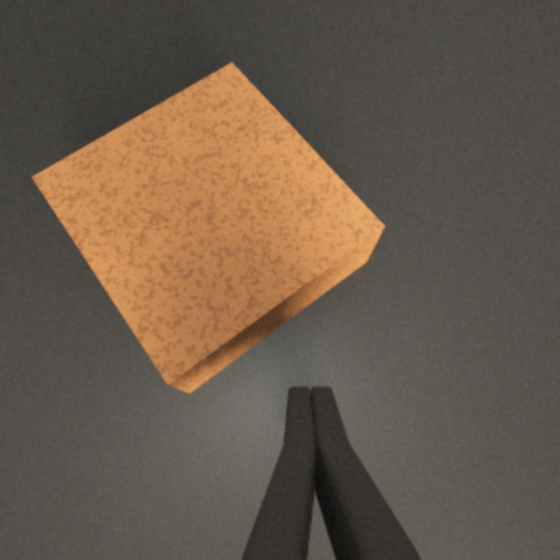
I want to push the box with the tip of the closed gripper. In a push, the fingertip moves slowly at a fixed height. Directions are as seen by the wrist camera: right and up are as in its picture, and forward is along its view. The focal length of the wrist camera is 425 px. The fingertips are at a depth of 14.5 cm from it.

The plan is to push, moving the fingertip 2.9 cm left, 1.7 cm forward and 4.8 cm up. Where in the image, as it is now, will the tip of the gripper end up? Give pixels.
(231, 273)

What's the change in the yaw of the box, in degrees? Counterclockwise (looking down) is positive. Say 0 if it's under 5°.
0

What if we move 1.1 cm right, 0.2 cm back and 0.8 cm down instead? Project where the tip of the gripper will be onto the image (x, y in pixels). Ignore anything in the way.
(344, 438)

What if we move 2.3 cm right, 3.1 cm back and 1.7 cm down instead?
(405, 512)
